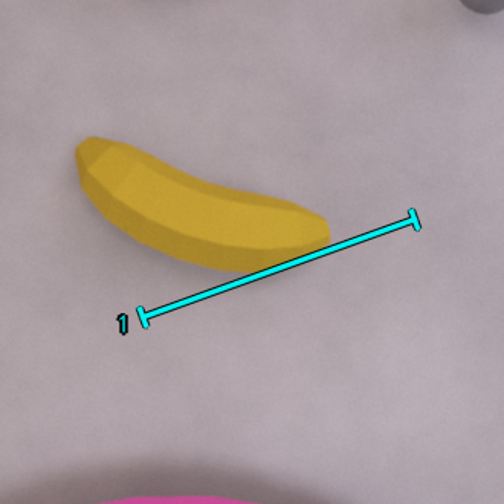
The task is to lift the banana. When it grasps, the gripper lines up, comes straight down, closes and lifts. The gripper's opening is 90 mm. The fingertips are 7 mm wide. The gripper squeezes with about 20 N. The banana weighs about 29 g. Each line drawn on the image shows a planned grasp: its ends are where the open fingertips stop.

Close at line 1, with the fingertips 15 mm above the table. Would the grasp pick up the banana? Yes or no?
No
